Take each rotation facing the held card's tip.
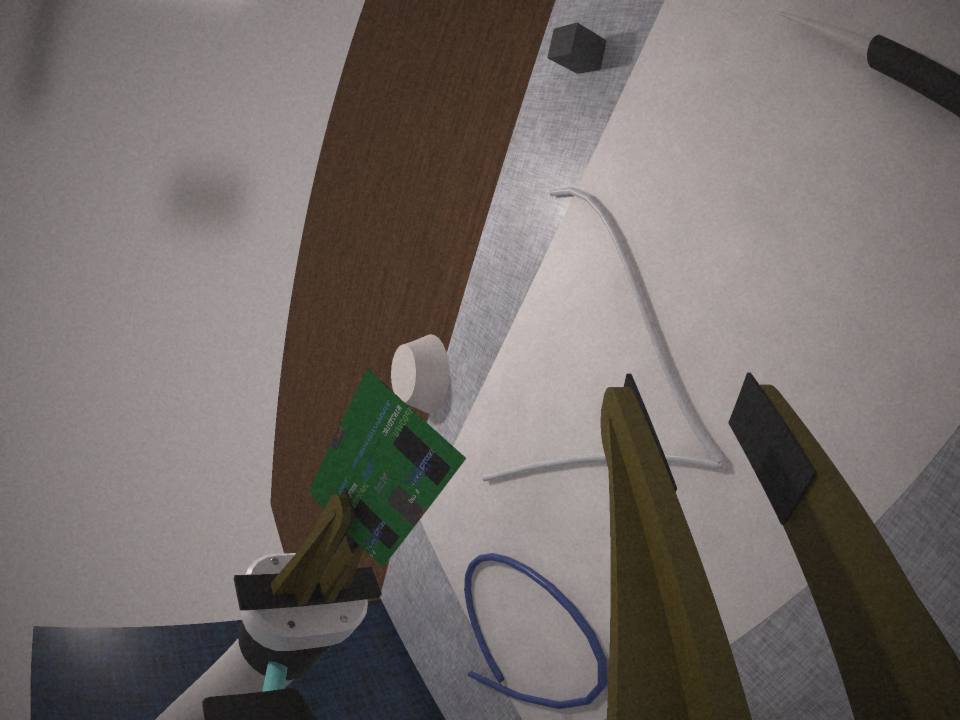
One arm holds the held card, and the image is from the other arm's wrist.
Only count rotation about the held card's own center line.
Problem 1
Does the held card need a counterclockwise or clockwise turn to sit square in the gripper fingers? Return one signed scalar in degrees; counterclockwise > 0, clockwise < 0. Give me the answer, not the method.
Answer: -31
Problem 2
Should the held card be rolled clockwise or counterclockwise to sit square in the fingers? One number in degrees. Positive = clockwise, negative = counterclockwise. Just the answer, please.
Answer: 31
